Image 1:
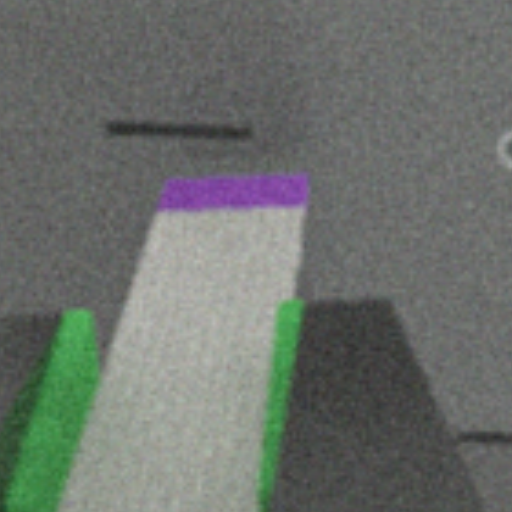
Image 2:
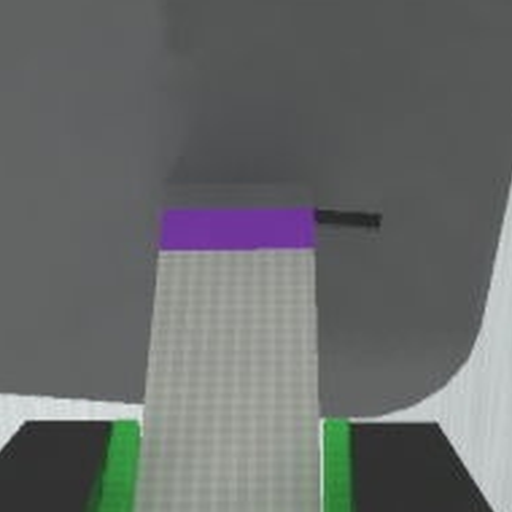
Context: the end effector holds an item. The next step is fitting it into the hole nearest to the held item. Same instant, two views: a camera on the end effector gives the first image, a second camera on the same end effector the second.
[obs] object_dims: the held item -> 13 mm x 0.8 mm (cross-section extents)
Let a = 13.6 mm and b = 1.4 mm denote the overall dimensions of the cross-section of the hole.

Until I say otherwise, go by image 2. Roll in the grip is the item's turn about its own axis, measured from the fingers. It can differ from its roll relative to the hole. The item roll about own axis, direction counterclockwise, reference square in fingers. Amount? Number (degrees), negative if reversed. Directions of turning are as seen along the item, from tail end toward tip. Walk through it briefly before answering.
Across its tip, its midline runs from (165, 188) to (312, 186)
Square in the fingers, that would run from (165, 188) to (312, 186)
So it's rolled about 0°
So: 0
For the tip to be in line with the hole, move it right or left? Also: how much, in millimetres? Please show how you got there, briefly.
Tip at (239, 187), hole at (305, 216)
Gap along the axis ≈ 0.2 mm
Pushed straight in, it lands at (239, 186)
Its miss has a component of 67.3 px left
Scale that way ≈ 11.21 px/mm
Offset = 67.3 / 11.21 = 6.0 mm
So: Right, 6.0 mm
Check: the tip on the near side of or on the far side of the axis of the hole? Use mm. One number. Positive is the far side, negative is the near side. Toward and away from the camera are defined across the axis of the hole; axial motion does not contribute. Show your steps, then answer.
Image 2: tip at (239, 187), hole at (305, 216)
Image 1: tip at (242, 161), hole at (177, 132)
Let g be the gap along the axis, d the offset away from image 2's camera, and s the offset to the right in image 2
s ≈ -6.0 mm
In image 2 it looks -2.6 mm out along the axis: 0.52 g + 0.85 d + 0.03 s = -2.6
In image 1 it looks 1.0 mm out along the axis: 0.48 g - 0.84 d + 0.26 s = 1.0
Solving: g = 0.2 mm, d = -3.0 mm
So: -3.0
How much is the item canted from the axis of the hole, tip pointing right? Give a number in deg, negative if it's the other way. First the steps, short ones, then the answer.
Tip at (239, 187)
30 mm back along its center line: (231, 407)
If it were straight, that would be at (227, 394)
The difference has a component of 4.4 px right
At about 13.5 px/mm, that's 4.4 / 13.5 = 0.3 mm
Its tail end leans asin(0.3 / 30) = 1° that way, so its tip points left
So: -1
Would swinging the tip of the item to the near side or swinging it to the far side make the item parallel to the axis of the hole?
Far side
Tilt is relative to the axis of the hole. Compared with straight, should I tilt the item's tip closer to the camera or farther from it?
Farther from the camera.
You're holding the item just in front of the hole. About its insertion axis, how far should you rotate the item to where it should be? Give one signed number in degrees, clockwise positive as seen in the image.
+6°
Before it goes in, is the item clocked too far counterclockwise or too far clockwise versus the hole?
counterclockwise
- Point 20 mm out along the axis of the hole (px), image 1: (144, 248)
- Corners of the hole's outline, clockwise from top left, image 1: (105, 122), (250, 129), (249, 142), (105, 135)
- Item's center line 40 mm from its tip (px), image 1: (180, 423)
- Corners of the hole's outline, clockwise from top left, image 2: (231, 203), (381, 216), (379, 229), (229, 217)
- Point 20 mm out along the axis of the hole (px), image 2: (306, 347)
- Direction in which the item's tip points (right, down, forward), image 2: [-0.01, -0.67, 0.74]
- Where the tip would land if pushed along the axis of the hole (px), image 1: (242, 160)
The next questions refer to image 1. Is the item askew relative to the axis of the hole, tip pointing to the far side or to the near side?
Far side
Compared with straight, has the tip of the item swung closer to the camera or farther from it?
farther
